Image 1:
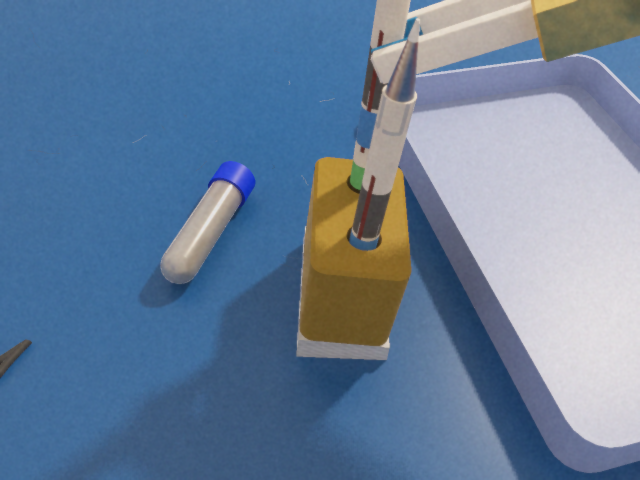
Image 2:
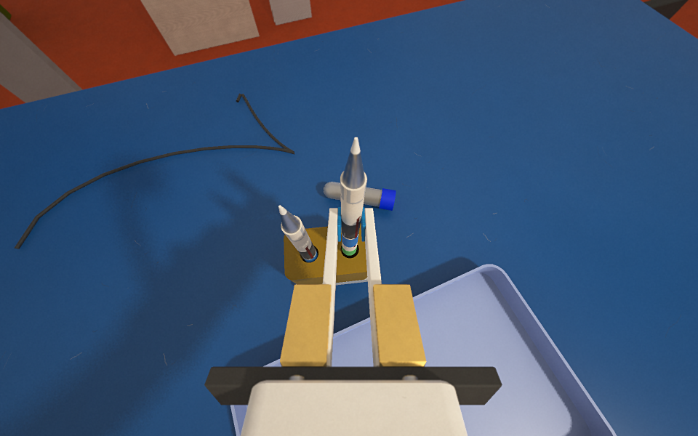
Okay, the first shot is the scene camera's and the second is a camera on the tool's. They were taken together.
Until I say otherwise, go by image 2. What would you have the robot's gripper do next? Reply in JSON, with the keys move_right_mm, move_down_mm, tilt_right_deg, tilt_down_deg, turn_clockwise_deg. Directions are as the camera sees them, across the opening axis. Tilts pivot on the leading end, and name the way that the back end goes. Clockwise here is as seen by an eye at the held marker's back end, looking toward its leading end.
{"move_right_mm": 0.4, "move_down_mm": 0.2, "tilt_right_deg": -1, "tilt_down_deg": 2, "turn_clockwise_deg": 0}
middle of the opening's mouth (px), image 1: [362, 183]
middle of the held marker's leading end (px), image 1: [362, 183]
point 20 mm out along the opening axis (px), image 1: [370, 149]
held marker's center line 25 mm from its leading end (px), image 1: [369, 139]
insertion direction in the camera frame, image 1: [-0.11, 0.66, 0.74]
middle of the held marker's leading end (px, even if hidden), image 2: [349, 248]
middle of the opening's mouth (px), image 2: [349, 249]
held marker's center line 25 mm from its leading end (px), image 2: [349, 239]
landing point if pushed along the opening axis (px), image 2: [349, 248]
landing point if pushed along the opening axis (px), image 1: [362, 183]
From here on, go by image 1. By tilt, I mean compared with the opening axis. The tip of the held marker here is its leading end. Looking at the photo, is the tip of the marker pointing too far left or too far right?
It's pointing too far right.
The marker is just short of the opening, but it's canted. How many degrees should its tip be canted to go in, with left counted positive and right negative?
+2.2°
